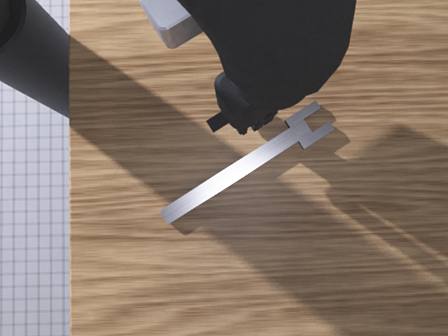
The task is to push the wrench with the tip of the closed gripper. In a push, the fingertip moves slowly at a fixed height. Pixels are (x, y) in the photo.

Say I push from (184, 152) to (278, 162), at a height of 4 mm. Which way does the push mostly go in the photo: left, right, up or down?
right

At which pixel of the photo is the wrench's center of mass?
(252, 161)

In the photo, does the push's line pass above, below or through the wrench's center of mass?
Through it

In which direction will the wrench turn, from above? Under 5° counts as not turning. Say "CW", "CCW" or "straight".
straight
